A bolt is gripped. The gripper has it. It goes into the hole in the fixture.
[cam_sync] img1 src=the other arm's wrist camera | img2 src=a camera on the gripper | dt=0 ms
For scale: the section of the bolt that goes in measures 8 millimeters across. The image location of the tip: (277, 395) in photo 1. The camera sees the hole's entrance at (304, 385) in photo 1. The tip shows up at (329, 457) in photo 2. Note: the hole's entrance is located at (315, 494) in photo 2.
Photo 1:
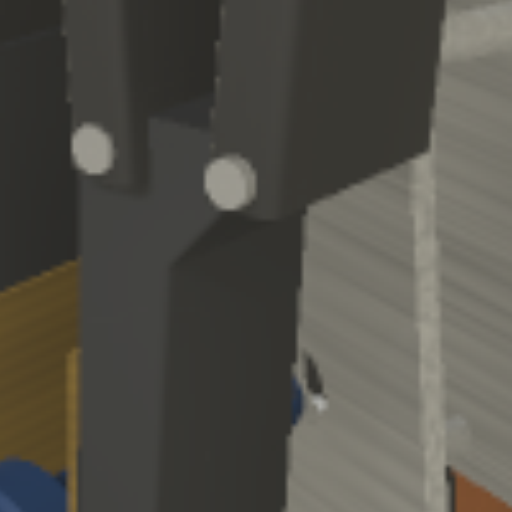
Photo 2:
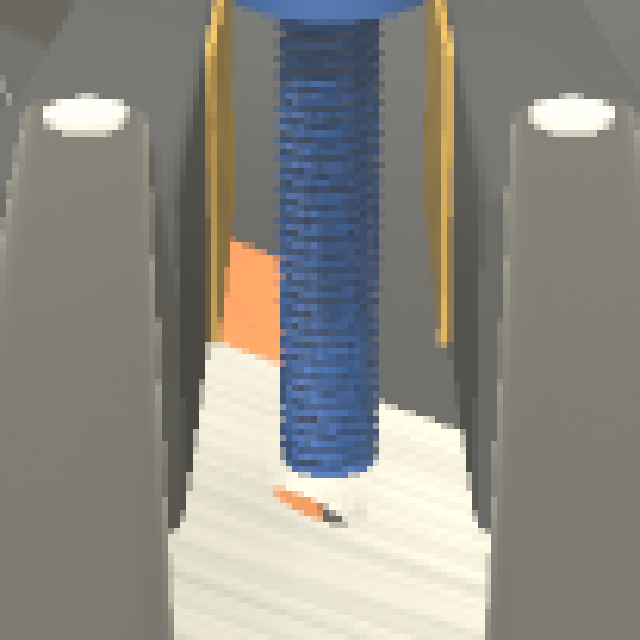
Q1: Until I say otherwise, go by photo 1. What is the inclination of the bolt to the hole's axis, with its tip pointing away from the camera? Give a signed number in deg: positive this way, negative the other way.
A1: +23
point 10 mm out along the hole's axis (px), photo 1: (224, 409)
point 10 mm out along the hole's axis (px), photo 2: (368, 394)
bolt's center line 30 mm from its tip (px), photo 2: (329, 115)
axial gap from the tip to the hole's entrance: 3.6 mm
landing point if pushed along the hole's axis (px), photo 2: (310, 492)
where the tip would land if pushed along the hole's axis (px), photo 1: (306, 386)
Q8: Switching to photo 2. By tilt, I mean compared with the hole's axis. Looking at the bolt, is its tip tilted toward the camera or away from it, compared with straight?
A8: away
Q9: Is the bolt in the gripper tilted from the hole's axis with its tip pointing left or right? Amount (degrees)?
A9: right, 23°
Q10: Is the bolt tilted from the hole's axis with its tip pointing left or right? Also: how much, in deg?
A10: right, 23°
